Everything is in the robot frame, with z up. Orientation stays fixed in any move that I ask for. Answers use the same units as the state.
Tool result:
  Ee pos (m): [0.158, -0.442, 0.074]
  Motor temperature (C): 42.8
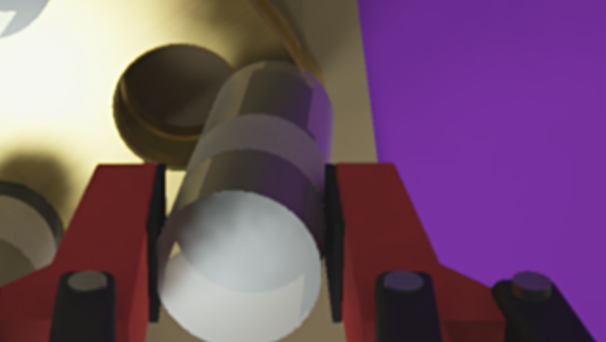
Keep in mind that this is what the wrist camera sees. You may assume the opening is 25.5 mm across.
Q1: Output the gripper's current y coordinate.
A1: -0.442 m

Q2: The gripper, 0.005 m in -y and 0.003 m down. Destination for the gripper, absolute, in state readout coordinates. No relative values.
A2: [0.158, -0.447, 0.071]
